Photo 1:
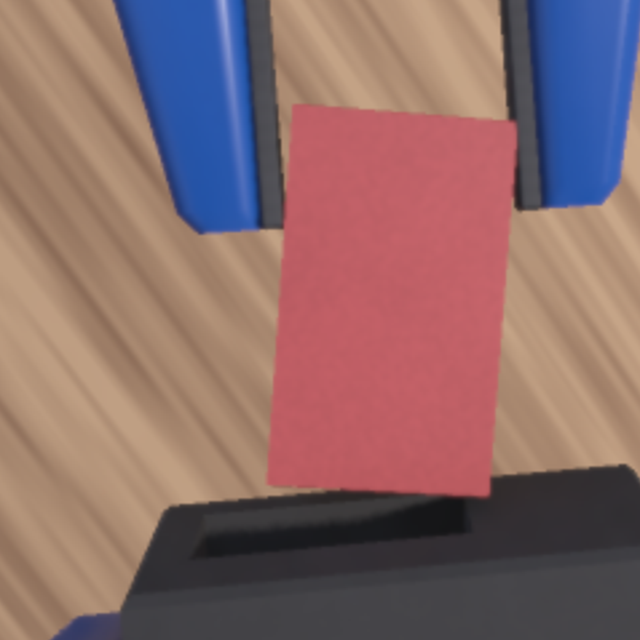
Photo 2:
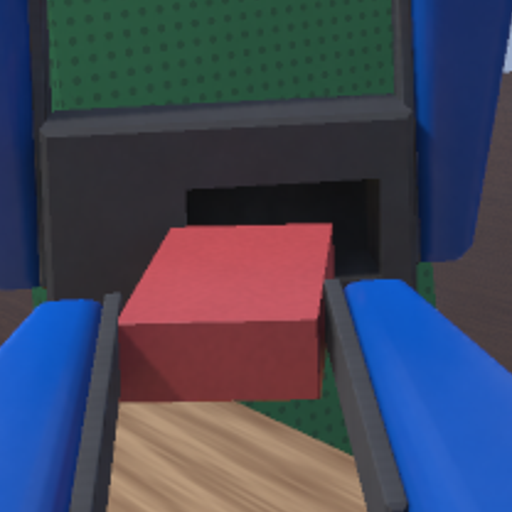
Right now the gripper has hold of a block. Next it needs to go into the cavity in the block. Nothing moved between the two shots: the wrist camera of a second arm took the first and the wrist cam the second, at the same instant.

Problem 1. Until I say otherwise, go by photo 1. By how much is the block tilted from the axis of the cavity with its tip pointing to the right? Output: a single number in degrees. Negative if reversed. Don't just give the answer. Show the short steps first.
Tip at (377, 481)
20 mm back along its center line: (396, 231)
If it were straight, that would be at (358, 232)
The difference has a component of 37.7 px to the right
At about 12.82 px/mm, that's 37.7 / 12.82 = 2.9 mm
Its rear end leans asin(2.9 / 20) = 8° that way, so its tip points to the left
Answer: -8

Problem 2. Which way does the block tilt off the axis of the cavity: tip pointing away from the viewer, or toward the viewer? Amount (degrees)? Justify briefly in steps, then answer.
If it were straight, the block would be seen about 74° from end-on
It's seen about 77° from end-on
Its rear end leans 77 - 74 = 3° away from the viewer, so its tip points toward the viewer
Answer: 3° toward

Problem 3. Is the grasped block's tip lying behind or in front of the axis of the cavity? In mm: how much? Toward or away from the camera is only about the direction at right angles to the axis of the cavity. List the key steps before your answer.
Photo 1: tip at (377, 481), cavity at (333, 523)
Photo 2: tip at (253, 257), cavity at (285, 234)
Let g be the gap along the axis, d the offset away from photo 1's camera, and s the offset to the right in photo 1
s ≈ 3.7 mm
In photo 1 it looks 2.9 mm out along the axis: 0.95 g + 0.3 d = 2.9
In photo 2 it looks 1.4 mm out along the axis: 0.24 g + 0.95 d - 0.22 s = 1.4
Solving: g = 2.5 mm, d = 1.7 mm
Answer: 1.7 mm behind

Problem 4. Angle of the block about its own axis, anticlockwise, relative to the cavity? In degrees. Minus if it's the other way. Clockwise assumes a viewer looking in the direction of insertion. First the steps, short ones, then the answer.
Across its tip, its midline runs from (268, 475) to (485, 486)
Matched to the cavity, that would run from (268, 475) to (485, 486)
So it's rolled about 0°
Answer: 0

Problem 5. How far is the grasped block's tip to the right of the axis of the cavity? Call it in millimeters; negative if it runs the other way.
+3.7
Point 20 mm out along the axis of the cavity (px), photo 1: (313, 272)
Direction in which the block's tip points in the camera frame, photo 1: [-0.08, 1.00, 0.05]
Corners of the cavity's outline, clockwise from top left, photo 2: (185, 189), (379, 178), (383, 278), (189, 291)
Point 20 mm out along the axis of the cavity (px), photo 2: (299, 282)
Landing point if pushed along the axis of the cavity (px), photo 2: (252, 251)
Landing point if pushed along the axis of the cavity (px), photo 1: (380, 512)
